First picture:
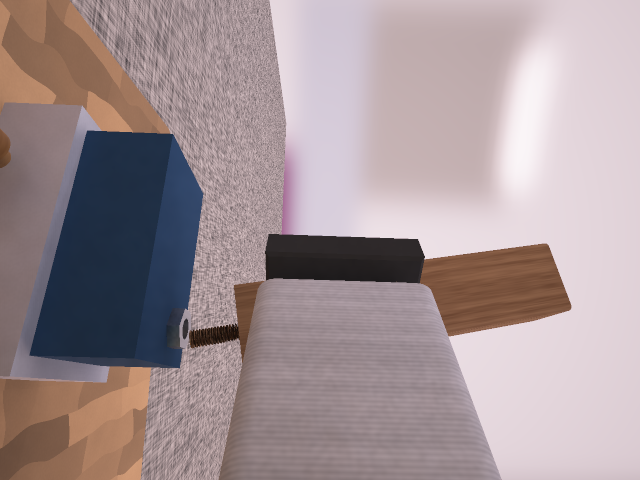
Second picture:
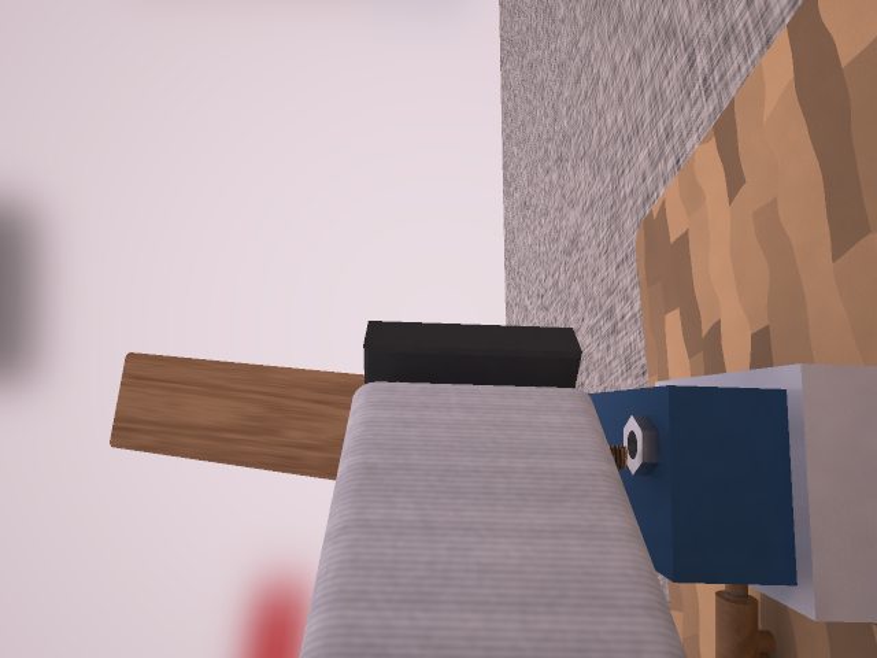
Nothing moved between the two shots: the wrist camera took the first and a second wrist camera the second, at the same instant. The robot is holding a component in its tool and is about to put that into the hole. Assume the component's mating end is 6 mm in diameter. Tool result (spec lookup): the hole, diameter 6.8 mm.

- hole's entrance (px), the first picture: [185, 328]
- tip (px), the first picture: [190, 339]
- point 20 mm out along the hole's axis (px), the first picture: [246, 330]
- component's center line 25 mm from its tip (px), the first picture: [268, 326]
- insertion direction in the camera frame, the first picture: [-1.00, -0.03, -0.02]
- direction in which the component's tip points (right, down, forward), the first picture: [-0.98, 0.13, -0.16]
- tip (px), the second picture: [625, 458]
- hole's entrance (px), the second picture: [632, 444]
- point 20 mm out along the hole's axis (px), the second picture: [549, 442]
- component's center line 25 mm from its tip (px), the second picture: [517, 445]
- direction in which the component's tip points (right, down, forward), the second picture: [0.98, 0.08, -0.19]
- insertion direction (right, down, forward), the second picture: [1.00, 0.03, 0.02]
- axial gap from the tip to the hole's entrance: 0.30 cm
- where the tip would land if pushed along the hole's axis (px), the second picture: [638, 458]
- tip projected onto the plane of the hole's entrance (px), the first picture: [181, 339]

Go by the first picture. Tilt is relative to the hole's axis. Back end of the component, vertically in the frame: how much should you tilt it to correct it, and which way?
11°, down

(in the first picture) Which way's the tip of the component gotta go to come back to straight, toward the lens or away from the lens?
Away

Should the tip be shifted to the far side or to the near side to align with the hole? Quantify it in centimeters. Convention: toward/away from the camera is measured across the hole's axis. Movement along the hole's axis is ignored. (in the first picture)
0.34 cm to the far side

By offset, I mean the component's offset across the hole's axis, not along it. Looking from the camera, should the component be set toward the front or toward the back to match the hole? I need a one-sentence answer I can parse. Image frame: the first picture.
It should be set toward the back.
